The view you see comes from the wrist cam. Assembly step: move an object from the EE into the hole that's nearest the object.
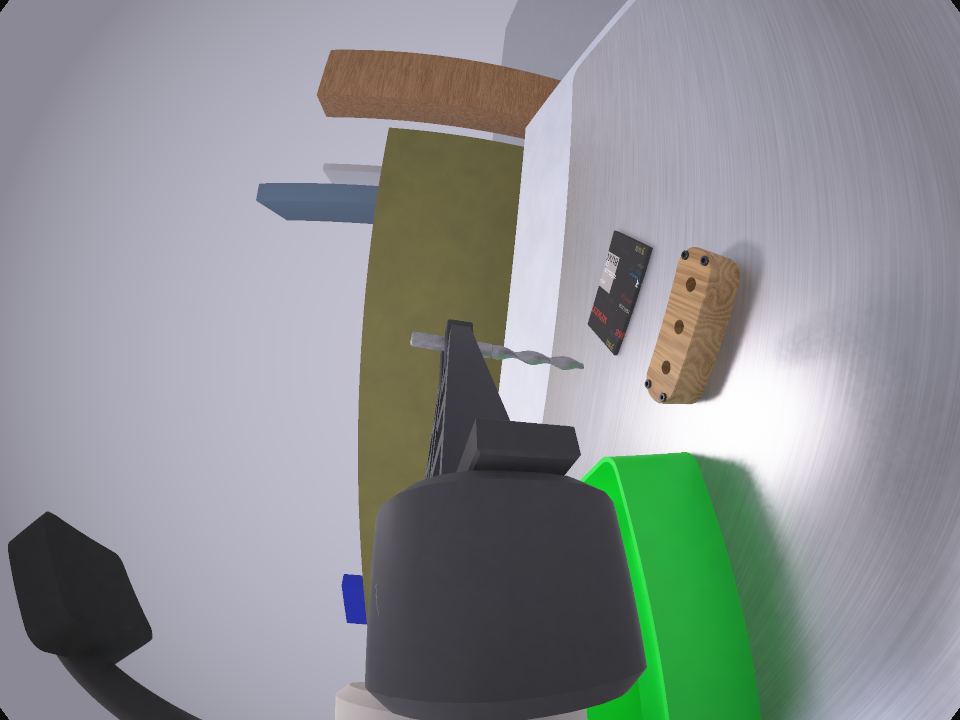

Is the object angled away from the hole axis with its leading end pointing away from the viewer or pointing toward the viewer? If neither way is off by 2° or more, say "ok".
Toward

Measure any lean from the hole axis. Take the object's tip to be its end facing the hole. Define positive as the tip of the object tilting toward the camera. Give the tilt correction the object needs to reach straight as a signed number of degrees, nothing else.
-3

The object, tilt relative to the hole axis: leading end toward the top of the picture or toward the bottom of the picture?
Down

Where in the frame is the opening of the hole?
[666, 367]

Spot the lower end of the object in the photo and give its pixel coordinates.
[581, 366]

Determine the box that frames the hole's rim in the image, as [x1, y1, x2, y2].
[661, 360, 670, 374]

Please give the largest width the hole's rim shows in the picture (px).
14

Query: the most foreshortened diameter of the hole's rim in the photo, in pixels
9

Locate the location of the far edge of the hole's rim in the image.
[661, 367]

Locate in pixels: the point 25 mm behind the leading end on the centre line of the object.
[528, 357]

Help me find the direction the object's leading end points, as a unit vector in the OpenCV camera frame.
[0.98, 0.15, 0.15]

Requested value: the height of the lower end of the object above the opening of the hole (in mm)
50.4

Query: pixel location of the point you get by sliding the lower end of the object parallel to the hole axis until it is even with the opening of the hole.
[666, 372]
